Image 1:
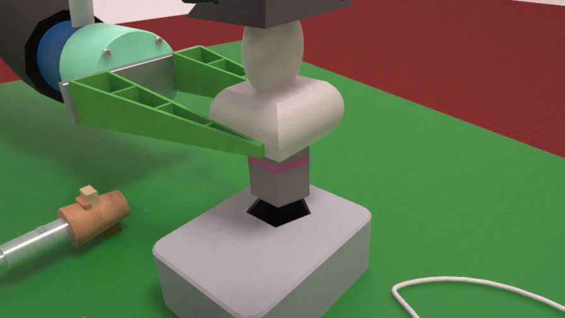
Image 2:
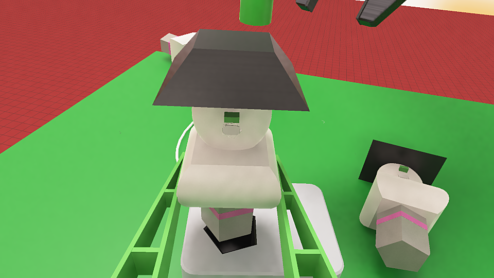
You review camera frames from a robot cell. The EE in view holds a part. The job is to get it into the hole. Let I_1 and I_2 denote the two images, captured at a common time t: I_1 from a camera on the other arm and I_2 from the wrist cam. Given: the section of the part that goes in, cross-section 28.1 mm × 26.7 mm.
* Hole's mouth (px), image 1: (279, 206)
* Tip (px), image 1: (281, 190)
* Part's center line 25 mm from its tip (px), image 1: (278, 144)
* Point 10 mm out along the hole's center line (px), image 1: (278, 189)
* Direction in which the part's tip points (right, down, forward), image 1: [0.04, 0.88, 0.48]
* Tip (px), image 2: (228, 220)
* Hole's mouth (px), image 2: (232, 229)
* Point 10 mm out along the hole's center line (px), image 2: (233, 217)
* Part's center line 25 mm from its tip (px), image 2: (229, 188)
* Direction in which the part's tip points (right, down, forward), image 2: [-0.06, 0.81, 0.59]
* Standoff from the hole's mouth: 7.9 mm
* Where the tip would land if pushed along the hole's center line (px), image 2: (228, 229)
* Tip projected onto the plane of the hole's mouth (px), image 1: (281, 204)

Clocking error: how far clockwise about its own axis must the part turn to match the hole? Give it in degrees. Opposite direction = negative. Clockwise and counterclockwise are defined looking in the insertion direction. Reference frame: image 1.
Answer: 0

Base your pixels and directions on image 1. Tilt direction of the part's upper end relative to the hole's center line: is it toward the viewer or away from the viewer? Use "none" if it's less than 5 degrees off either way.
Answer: none

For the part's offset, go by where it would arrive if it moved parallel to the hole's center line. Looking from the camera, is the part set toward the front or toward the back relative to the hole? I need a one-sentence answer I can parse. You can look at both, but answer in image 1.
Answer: It is set toward the back.

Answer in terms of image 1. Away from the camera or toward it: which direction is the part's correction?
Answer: Toward the camera.
